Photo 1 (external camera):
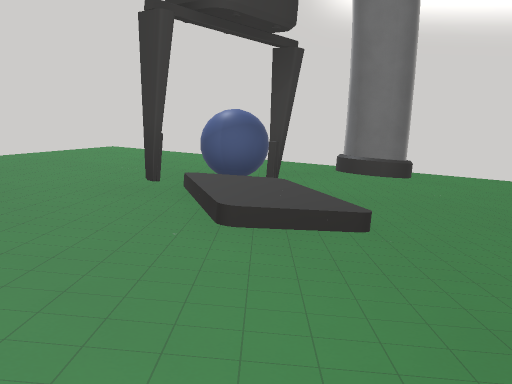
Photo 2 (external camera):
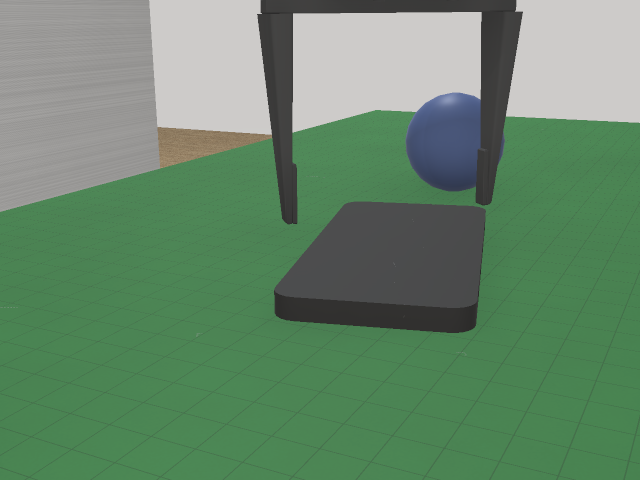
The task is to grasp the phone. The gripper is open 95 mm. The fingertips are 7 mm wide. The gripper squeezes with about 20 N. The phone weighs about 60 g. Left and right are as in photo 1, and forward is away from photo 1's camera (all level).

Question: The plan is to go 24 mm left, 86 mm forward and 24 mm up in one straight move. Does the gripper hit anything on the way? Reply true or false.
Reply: true
